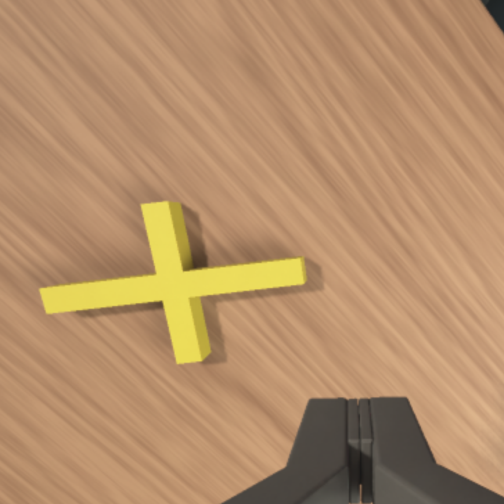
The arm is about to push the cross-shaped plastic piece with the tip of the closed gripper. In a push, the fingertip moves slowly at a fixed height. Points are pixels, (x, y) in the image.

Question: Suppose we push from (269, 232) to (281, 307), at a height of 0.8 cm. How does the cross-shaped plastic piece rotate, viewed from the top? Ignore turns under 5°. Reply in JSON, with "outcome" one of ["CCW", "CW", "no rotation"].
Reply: {"outcome": "CW"}
